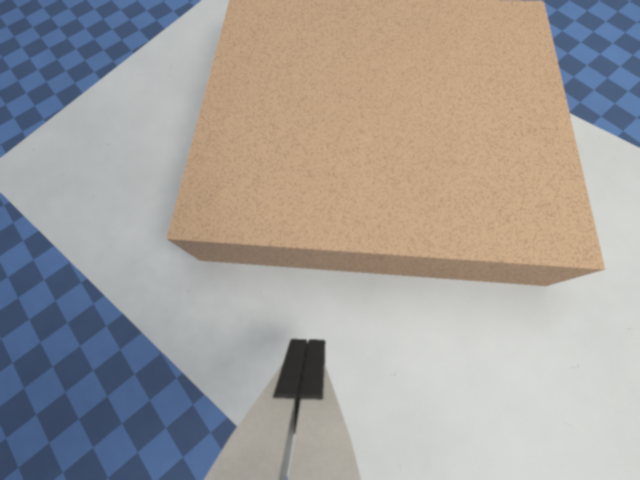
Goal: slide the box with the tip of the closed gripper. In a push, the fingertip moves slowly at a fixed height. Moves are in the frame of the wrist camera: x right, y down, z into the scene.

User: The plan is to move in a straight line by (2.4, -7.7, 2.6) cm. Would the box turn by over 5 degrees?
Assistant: No.

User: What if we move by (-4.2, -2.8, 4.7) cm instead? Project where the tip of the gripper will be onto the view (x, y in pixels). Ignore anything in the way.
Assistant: (242, 278)

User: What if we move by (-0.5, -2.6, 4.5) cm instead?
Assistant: (302, 281)

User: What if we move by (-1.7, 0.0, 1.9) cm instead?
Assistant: (275, 339)
